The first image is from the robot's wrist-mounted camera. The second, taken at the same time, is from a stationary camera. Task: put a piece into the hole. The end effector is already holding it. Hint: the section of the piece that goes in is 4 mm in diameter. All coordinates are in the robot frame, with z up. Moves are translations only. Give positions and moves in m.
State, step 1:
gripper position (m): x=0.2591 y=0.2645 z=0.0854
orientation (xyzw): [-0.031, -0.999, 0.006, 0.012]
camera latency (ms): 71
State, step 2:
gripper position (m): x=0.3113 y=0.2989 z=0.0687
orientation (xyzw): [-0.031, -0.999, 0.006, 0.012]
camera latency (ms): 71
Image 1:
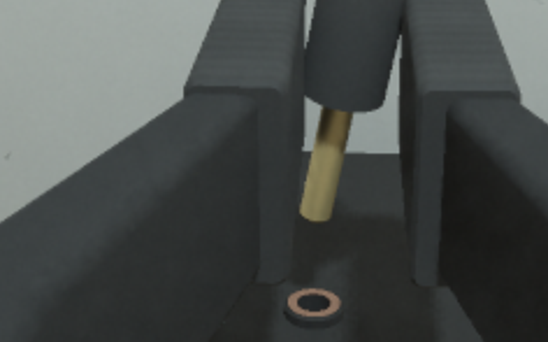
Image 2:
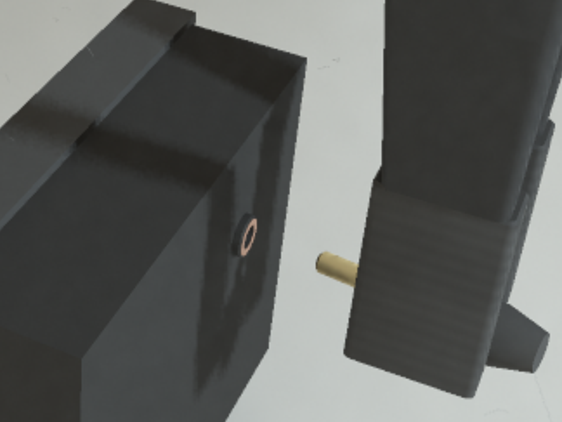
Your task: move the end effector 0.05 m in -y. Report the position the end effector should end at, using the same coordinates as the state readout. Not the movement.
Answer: x=0.3113 y=0.2489 z=0.0687
